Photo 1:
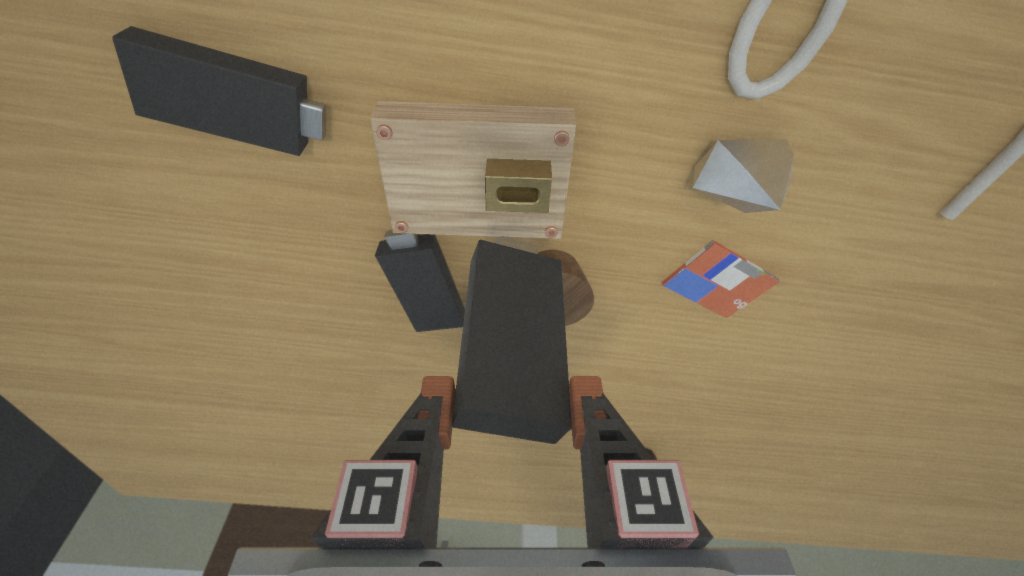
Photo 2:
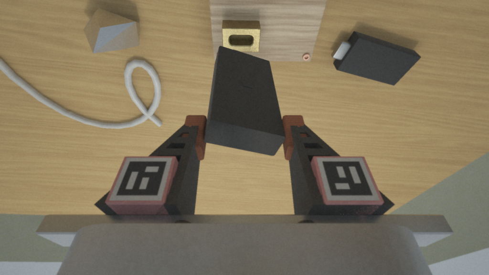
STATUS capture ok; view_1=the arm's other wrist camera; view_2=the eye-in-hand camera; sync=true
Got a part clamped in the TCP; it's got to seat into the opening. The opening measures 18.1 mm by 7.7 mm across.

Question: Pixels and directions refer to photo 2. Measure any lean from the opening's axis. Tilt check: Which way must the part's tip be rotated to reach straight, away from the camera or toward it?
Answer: The tip must be rotated 3.1° toward the camera.
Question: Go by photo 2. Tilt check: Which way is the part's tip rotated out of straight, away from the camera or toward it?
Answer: The tip is rotated 3.1° away from the camera.
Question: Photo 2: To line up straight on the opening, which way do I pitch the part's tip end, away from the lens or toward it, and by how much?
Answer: Toward the lens, 3.1°
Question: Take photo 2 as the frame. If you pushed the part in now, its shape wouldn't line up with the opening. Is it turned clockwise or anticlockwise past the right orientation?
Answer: It's turned clockwise past it.
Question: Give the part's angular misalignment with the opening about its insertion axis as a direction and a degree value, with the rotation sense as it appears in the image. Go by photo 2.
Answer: clockwise 17.1 deg
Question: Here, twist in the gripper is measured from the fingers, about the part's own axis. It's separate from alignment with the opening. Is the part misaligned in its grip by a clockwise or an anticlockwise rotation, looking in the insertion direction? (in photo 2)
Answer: Clockwise
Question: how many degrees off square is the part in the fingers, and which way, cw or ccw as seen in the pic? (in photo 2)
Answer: 18.5° cw
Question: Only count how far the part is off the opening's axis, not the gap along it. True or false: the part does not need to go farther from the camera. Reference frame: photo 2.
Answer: False
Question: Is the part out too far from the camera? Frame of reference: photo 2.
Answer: No
